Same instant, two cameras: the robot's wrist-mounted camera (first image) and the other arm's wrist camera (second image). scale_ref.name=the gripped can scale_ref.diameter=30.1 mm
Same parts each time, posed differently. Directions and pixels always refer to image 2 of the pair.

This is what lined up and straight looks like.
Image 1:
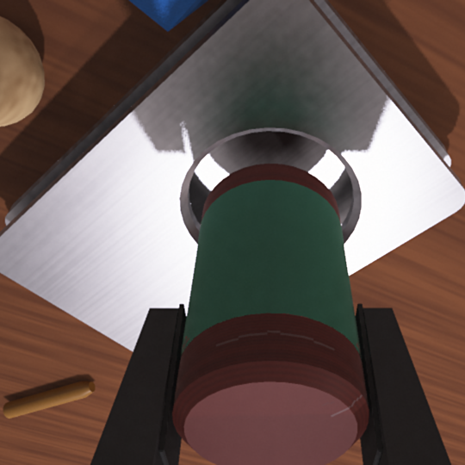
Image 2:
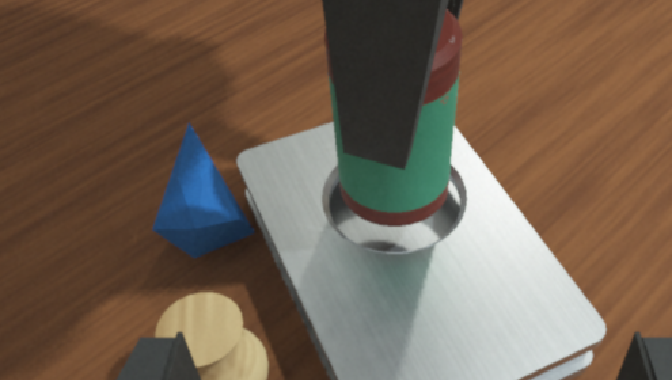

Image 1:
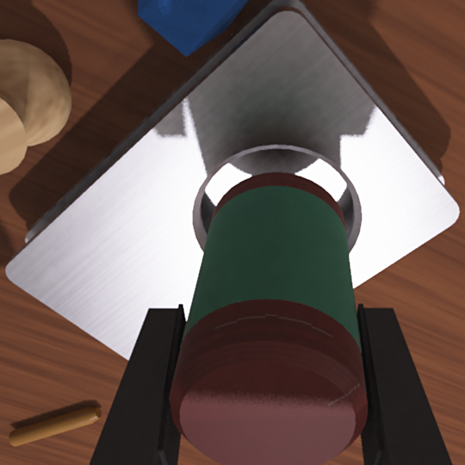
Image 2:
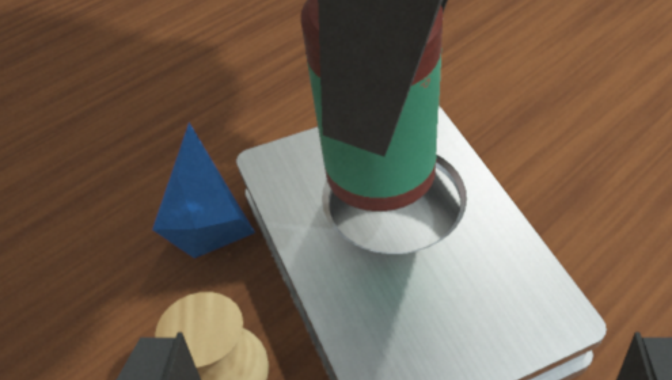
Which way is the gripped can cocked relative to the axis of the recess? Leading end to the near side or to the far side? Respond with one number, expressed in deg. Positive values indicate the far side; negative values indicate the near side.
2

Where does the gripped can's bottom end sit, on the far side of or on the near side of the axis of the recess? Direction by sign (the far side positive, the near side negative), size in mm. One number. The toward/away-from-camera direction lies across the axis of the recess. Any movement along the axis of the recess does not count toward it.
1.3

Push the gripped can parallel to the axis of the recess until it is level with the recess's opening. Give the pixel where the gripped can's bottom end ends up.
[381, 191]

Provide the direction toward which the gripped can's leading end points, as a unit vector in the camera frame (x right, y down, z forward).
[0.00, 0.56, 0.83]

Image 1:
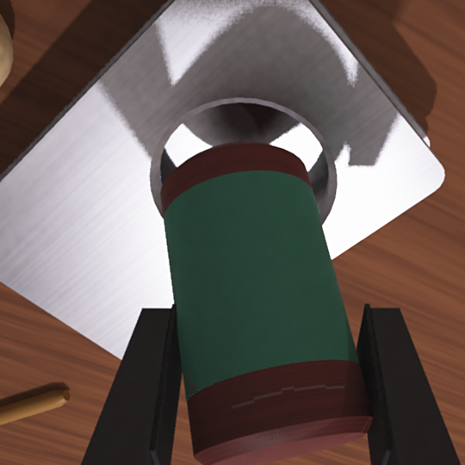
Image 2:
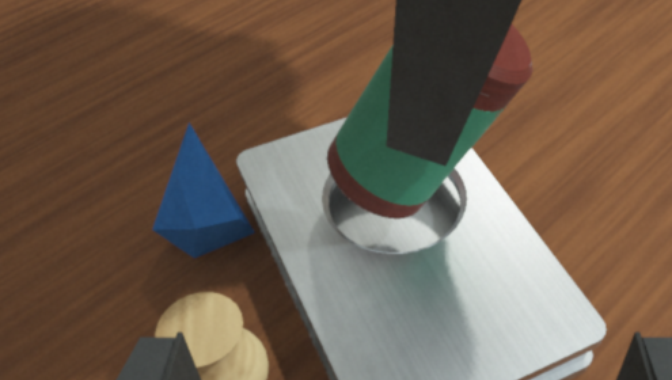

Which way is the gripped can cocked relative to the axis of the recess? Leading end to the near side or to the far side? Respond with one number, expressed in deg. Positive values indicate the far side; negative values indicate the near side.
-3

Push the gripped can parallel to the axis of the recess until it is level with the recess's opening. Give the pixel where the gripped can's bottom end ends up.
[374, 195]

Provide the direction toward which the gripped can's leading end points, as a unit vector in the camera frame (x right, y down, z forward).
[-0.50, 0.56, 0.66]

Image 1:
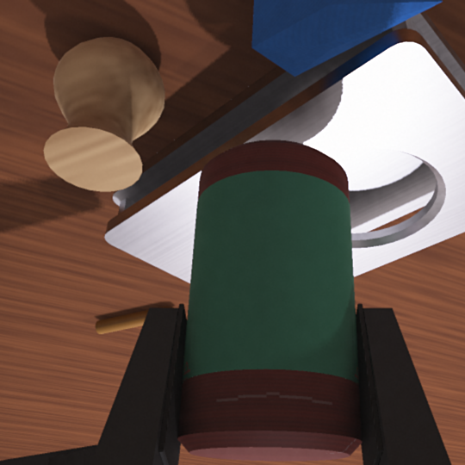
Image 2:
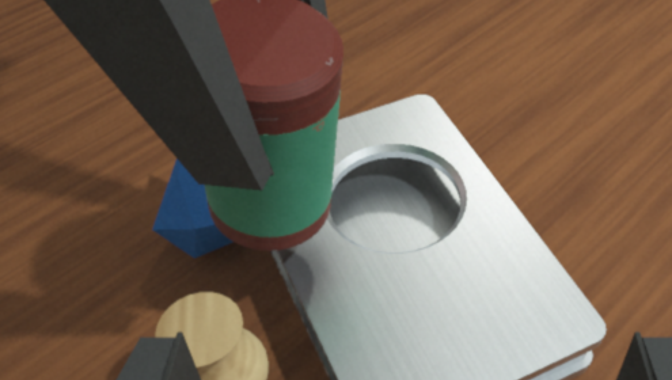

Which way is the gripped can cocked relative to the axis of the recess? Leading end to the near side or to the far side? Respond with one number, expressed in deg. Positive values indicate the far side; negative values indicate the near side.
4

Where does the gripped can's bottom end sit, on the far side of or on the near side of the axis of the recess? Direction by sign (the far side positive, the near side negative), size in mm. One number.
-10.3

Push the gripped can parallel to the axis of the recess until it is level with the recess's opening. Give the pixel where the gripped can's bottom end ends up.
[278, 236]

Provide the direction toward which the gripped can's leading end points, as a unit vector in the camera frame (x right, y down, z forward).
[-0.15, 0.54, 0.83]

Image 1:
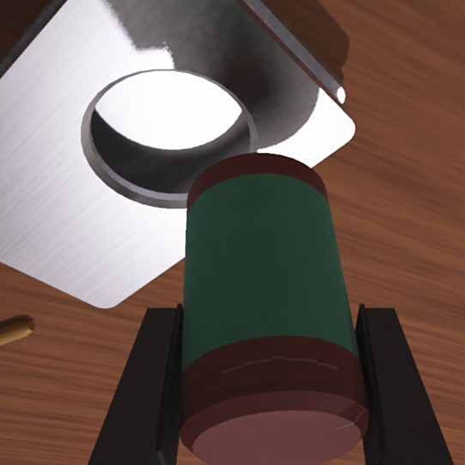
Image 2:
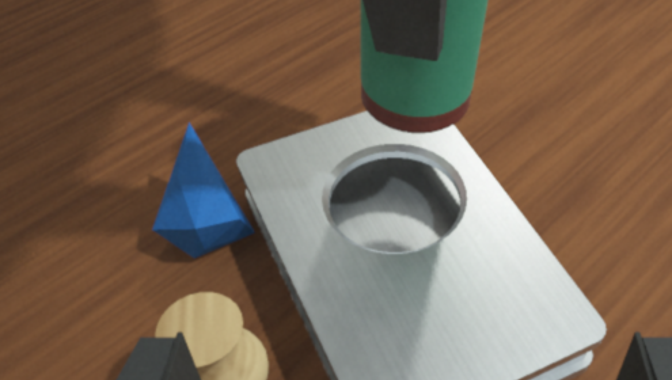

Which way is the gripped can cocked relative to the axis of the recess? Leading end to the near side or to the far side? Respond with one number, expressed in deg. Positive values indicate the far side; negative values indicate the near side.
1

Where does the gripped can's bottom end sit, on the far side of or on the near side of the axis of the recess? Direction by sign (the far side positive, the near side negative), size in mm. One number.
18.3

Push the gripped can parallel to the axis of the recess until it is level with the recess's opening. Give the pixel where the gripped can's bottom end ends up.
[413, 149]

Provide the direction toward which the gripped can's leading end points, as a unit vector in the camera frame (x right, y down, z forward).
[-0.06, 0.58, 0.82]
